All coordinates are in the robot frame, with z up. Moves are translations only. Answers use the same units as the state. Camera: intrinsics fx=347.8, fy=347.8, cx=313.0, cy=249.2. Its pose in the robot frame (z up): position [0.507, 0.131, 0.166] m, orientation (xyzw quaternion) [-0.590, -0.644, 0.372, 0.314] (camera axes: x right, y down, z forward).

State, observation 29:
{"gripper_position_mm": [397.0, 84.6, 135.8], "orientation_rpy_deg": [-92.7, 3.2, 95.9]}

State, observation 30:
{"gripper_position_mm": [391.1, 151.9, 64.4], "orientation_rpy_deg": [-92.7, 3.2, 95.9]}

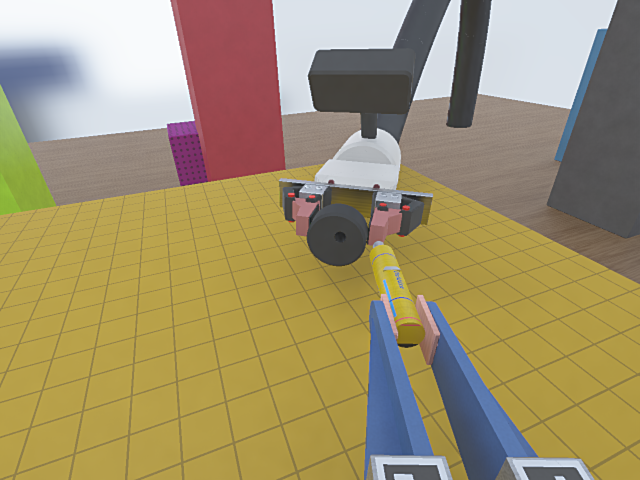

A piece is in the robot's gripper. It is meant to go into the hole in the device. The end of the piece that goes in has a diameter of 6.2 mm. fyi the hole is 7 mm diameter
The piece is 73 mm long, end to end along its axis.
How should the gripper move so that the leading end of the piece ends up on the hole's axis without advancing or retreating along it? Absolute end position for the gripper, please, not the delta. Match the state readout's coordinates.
[388.6, 129.4, 65.3]
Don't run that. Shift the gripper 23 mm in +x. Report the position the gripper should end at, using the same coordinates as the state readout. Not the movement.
[414.1, 151.9, 64.4]
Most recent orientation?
[-92.7, 3.2, 95.9]
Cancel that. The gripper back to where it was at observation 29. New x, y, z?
[397.0, 84.6, 135.8]
